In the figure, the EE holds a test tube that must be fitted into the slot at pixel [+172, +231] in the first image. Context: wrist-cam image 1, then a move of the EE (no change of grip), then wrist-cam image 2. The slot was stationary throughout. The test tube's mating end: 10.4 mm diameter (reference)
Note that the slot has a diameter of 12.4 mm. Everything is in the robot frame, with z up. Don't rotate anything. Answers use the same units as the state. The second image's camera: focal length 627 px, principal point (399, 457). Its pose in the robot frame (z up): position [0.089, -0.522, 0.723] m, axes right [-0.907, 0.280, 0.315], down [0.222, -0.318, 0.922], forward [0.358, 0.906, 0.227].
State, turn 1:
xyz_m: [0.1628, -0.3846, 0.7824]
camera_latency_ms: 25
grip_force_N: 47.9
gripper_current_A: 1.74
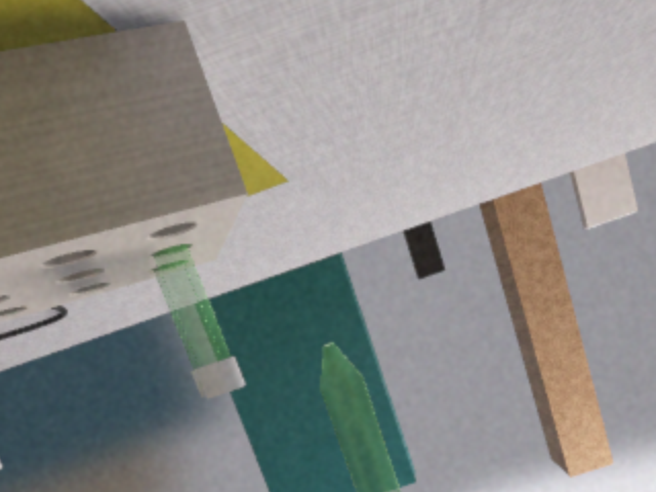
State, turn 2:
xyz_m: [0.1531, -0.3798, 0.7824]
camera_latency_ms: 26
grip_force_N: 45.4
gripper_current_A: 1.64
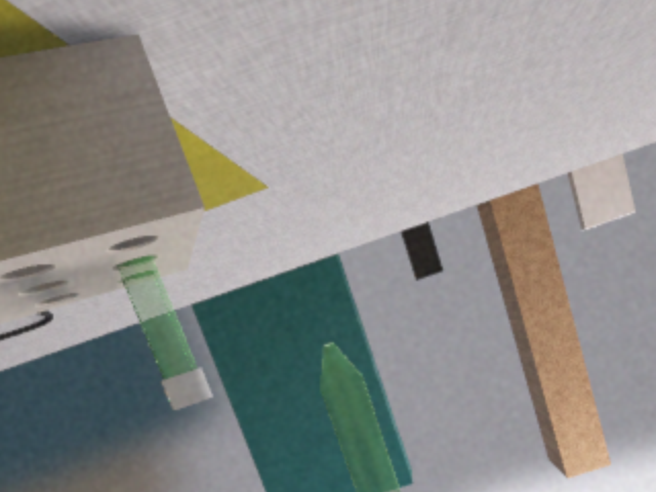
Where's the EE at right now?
[0.1531, -0.3798, 0.7824]
